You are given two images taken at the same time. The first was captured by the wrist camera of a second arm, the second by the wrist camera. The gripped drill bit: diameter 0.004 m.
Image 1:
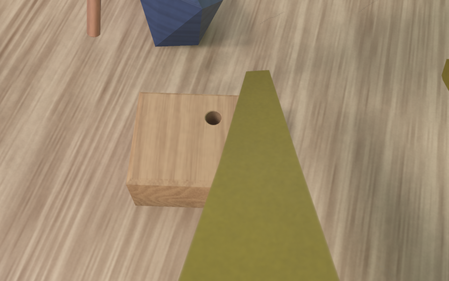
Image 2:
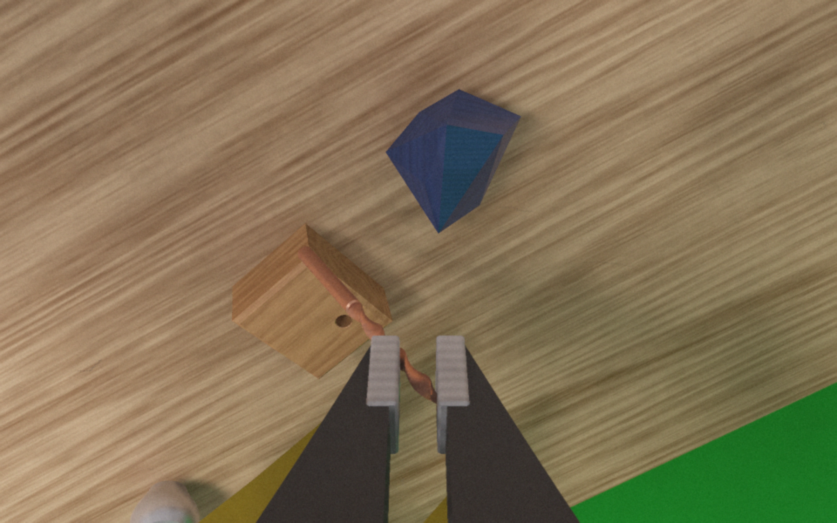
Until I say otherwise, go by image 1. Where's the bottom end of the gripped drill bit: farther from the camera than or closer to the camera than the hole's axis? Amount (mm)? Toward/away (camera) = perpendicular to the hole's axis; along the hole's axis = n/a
26.8 mm farther
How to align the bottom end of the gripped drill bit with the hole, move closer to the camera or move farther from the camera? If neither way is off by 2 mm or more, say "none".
Closer
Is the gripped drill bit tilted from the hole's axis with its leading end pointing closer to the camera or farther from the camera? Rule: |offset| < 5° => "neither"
Closer
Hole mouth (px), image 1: x=213, y=117
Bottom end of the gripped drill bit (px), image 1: x=93, y=34
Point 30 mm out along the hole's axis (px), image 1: x=212, y=58
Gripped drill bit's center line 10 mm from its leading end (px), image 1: x=93, y=5
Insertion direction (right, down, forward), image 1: [-0.01, 0.48, 0.88]
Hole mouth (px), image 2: x=343, y=321
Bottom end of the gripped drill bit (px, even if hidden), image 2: x=304, y=252
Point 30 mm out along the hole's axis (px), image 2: x=356, y=387
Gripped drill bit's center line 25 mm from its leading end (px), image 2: x=346, y=299
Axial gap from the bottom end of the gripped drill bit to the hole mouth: 17.8 mm
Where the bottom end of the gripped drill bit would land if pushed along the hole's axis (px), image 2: x=299, y=217
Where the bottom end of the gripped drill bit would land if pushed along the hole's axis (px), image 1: x=105, y=69
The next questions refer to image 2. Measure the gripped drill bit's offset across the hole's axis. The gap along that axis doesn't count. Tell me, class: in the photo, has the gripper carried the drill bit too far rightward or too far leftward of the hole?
It has carried it too far leftward.
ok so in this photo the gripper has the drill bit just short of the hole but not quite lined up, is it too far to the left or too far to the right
too far to the left
